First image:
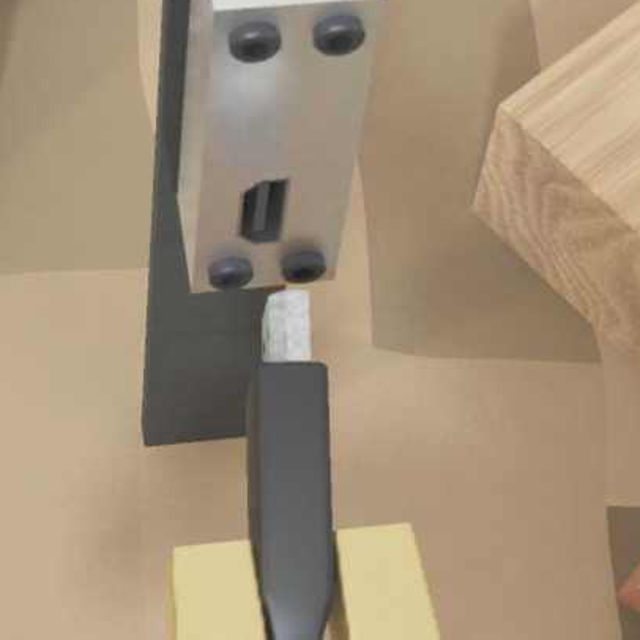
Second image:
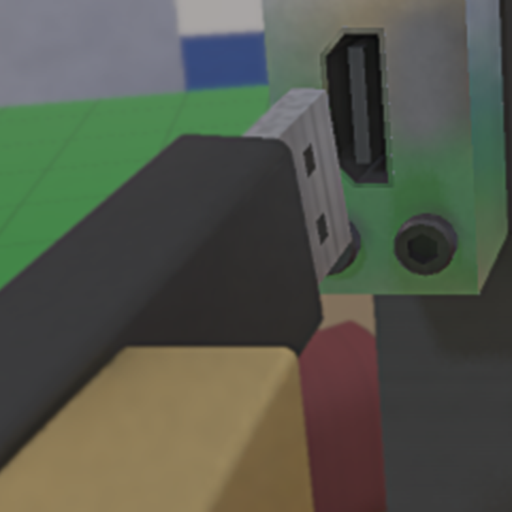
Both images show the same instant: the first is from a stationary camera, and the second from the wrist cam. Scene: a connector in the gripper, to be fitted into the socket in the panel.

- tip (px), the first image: [284, 306]
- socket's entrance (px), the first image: [262, 212]
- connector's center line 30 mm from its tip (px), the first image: [290, 555]
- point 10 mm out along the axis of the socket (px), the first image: [274, 284]
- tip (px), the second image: [313, 164]
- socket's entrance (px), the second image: [356, 108]
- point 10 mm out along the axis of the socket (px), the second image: [315, 144]
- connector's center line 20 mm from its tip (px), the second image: [165, 332]
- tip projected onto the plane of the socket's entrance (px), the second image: [366, 116]
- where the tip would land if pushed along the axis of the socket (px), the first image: [268, 214]
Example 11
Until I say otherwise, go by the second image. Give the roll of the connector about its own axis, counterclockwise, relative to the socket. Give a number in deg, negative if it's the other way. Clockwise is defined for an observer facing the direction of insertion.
0
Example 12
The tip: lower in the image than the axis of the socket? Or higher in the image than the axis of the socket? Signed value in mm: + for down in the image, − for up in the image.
+0.7
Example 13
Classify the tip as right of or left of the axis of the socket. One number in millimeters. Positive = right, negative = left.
+0.8
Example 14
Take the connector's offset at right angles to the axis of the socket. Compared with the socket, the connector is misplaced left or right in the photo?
Right
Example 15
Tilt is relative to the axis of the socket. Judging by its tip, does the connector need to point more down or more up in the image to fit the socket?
down
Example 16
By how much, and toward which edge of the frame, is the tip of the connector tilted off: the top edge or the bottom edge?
11° toward the top edge
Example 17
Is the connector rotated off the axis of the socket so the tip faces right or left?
right
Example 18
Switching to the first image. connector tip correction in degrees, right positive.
-8
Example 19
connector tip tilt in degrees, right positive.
8
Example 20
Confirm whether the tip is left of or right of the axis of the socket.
right
